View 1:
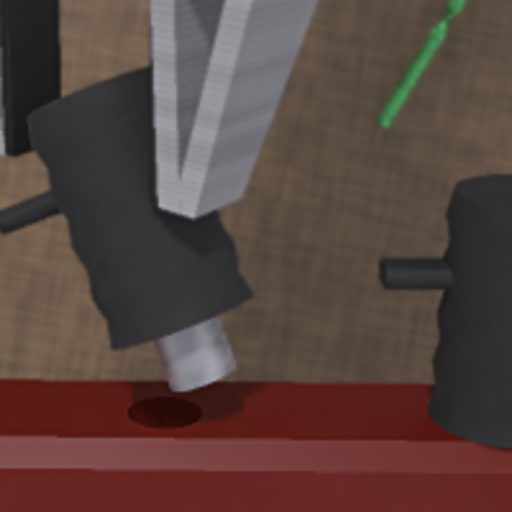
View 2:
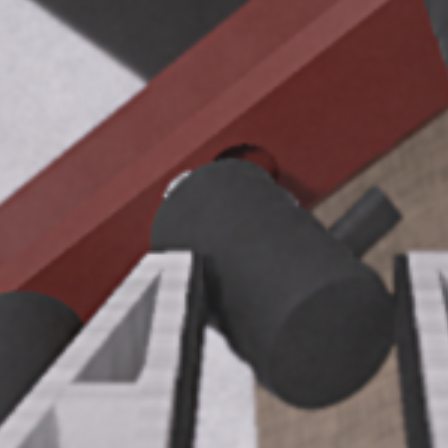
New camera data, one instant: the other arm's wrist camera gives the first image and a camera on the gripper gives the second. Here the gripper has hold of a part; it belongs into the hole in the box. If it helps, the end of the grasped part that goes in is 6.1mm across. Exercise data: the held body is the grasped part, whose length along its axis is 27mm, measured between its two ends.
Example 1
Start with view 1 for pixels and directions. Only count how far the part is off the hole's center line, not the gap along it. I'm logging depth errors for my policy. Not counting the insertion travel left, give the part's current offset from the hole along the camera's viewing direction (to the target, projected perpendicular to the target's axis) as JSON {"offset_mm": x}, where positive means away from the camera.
{"offset_mm": -4}
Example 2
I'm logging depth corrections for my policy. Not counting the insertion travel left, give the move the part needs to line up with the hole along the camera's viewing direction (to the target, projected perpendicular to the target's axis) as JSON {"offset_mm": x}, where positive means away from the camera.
{"offset_mm": 4}
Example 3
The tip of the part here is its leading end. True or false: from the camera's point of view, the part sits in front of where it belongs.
True
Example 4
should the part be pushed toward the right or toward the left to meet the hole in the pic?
toward the left
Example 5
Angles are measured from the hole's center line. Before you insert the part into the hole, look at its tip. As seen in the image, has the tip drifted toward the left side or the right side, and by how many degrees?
The right side, 22 degrees
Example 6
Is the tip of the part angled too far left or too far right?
Too far right
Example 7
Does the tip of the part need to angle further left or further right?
Further left
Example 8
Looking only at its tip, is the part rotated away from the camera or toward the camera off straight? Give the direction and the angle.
Toward the camera, 14°
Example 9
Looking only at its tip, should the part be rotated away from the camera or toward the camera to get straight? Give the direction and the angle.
Away from the camera, 14°
